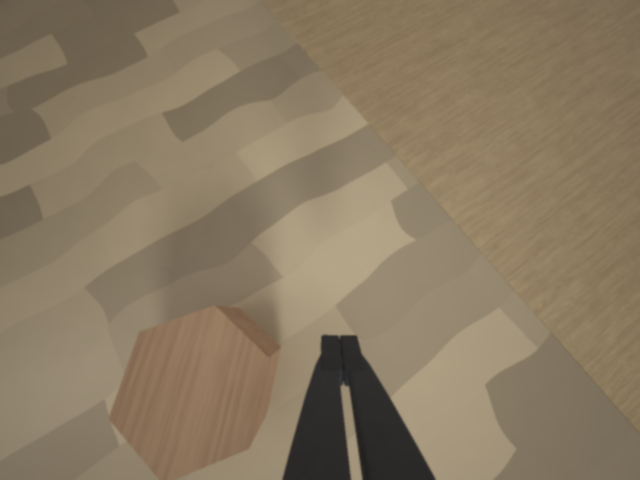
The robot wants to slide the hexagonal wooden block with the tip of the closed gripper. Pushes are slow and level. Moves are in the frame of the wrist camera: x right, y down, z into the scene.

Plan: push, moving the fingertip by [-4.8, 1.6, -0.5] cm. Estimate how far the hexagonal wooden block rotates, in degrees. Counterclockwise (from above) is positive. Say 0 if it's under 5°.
0

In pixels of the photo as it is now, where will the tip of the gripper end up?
[232, 381]

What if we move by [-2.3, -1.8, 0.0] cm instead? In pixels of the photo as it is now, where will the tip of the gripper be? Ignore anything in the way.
[288, 303]

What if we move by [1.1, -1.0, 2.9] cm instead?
[355, 305]
